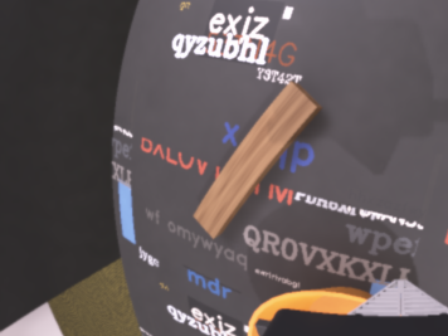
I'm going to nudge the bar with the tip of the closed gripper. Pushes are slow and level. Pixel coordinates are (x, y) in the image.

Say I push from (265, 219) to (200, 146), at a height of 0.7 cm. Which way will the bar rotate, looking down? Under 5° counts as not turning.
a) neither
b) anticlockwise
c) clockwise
c
